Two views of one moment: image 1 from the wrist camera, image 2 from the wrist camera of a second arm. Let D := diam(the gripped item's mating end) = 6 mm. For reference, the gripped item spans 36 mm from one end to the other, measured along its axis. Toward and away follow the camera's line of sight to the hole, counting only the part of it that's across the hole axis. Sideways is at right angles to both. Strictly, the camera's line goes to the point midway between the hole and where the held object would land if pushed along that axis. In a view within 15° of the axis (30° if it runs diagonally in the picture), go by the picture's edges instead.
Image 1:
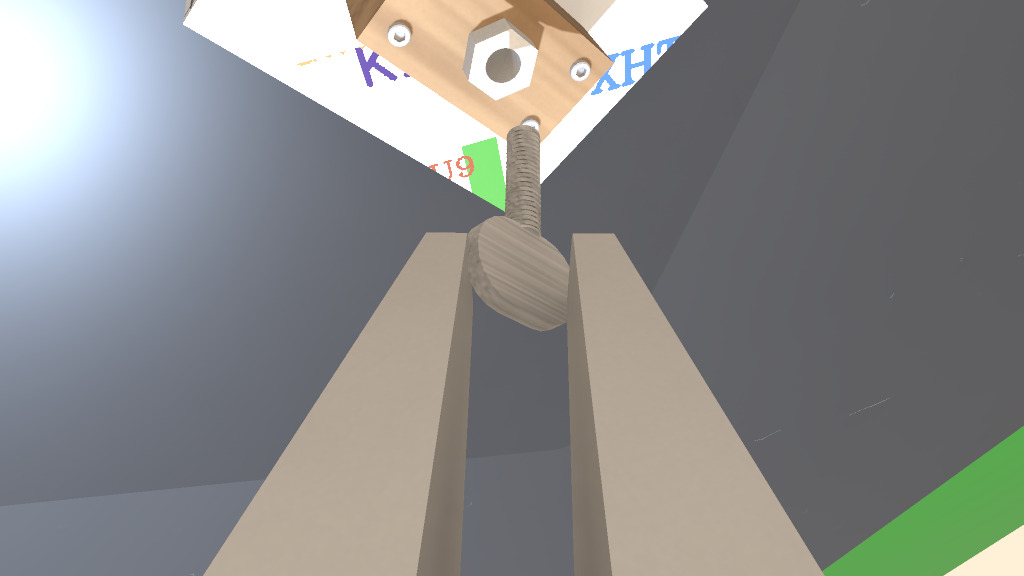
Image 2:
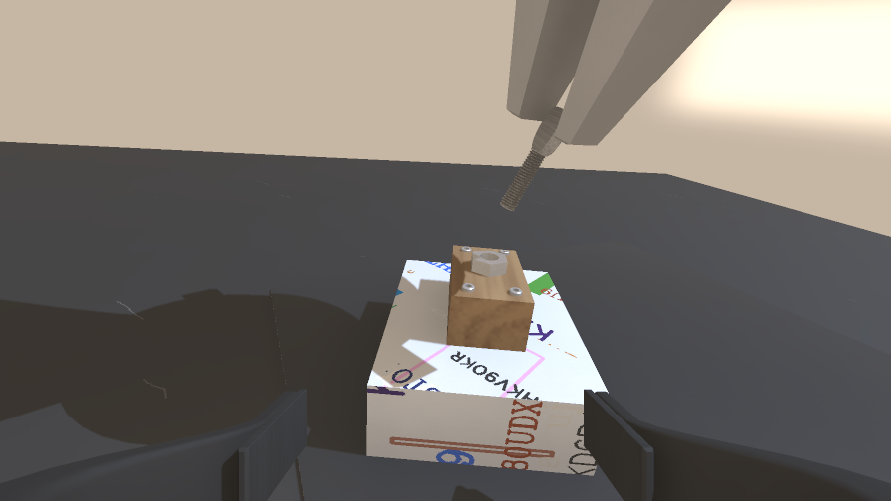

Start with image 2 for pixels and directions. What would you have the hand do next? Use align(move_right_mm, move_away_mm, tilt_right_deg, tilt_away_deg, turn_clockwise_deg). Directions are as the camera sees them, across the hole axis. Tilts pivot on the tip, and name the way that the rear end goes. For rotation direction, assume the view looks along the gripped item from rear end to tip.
align(-3.6, -1.7, -22, -1, 0)
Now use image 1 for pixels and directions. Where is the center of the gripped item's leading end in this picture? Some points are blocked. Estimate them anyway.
(523, 136)
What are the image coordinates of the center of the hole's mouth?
(503, 65)
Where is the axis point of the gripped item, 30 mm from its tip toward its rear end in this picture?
(522, 280)
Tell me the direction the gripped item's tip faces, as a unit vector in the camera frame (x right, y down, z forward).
[0.01, -0.85, 0.53]
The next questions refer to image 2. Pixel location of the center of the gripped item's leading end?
(506, 206)
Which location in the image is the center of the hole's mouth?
(489, 257)
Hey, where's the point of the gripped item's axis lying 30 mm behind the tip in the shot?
(552, 128)
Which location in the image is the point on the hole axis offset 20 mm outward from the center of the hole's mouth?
(496, 205)
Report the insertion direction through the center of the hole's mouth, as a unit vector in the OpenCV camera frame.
[-0.08, 0.92, 0.37]
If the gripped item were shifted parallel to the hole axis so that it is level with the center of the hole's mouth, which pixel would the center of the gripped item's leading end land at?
(499, 256)
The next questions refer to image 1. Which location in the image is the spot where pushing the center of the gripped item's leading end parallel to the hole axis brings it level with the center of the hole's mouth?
(494, 84)
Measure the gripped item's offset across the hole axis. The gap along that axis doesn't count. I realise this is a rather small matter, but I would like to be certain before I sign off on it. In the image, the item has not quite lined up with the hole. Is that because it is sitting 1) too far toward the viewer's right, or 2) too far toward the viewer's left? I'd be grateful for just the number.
2
